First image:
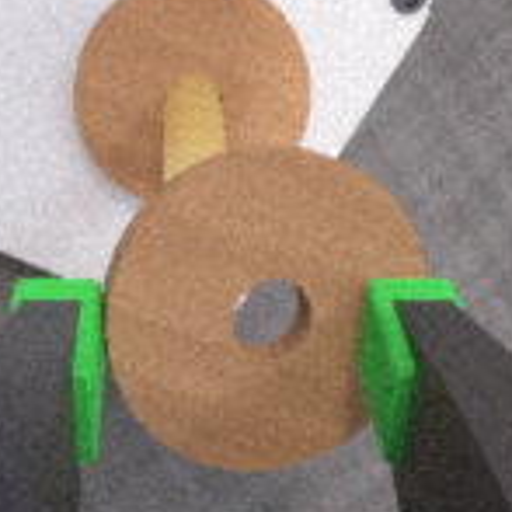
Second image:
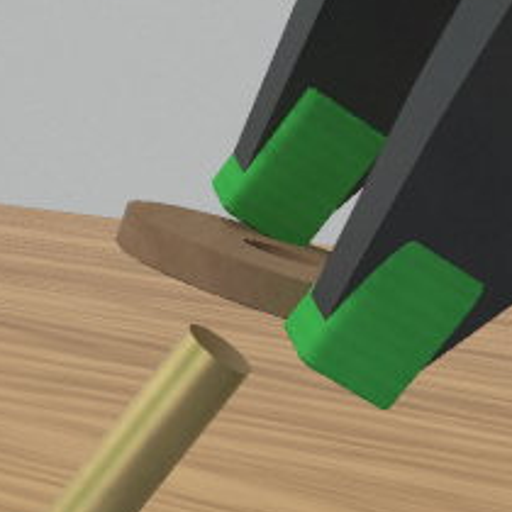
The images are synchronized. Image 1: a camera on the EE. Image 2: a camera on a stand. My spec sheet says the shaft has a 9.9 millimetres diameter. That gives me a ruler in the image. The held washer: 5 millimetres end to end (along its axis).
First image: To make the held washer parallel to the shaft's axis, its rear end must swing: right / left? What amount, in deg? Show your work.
Leading end at x=259, y=307
10 mm back along its center line: x=285, y=331
If it were straight, that would be at x=265, y=351
The difference has a component of 20.8 px right
At about 8.26 px/mm, that's 20.8 / 8.26 = 2.5 mm
Its rear end leans asin(2.5 / 10) = 14° that way, so its leading end points left
Answer: Left, 14°
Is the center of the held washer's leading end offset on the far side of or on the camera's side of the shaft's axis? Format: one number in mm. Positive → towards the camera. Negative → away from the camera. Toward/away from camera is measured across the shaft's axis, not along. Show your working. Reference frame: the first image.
The first image: leading end at x=259, y=307, shaft at x=200, y=250
The second image: leading end at x=268, y=289, shaft at x=220, y=348
Let g be the gap along the axis, d the offset away from the first image's camera, and s the offset to the right in the first image
s ≈ 7.1 mm
In the first image it looks 7.9 mm out along the axis: 0.5 g + 0.87 d - 0.05 s = 7.9
In the second image it looks 10.0 mm out along the axis: 0.96 g + 0.15 d + 0.22 s = 10.0
Solving: g = 8.0 mm, d = 4.9 mm
Answer: -4.9
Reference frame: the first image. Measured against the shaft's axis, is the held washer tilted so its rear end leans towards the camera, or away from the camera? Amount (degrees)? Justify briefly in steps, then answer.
Leading end at x=259, y=307
10 mm back along its center line: x=285, y=331
If it were straight, that would be at x=265, y=351
The difference has a component of 15.5 px towards the camera
At about 6.71 px/mm, that's 15.5 / 6.71 = 2.3 mm
Its rear end leans asin(2.3 / 10) = 13° that way, so its leading end points away from the camera
Answer: Towards, 13°
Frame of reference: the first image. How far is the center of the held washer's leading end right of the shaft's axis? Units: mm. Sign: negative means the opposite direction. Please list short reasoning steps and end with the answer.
Leading end at x=259, y=307, shaft at x=200, y=250
Gap along the axis ≈ 8.0 mm
Pushed straight on, it lands at x=255, y=275
Its miss has a component of 52.4 px right
Scale that way ≈ 7.4 px/mm
Offset = 52.4 / 7.4 = 7.1 mm
Answer: +7.1
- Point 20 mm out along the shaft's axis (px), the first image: x=204, y=334
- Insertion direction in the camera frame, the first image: [0.00, -0.59, 0.81]
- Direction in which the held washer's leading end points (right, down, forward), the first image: [-0.22, -0.34, 0.91]
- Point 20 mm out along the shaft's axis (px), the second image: x=316, y=227
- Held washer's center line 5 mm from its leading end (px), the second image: x=281, y=253
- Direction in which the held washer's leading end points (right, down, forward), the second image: [-0.29, 0.93, 0.22]
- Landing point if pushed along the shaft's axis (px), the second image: x=232, y=336
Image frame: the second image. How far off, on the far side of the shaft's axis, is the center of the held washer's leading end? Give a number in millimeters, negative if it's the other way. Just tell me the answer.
+8.6
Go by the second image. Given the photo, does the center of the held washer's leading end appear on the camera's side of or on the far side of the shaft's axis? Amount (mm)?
Far side, 8.6 mm
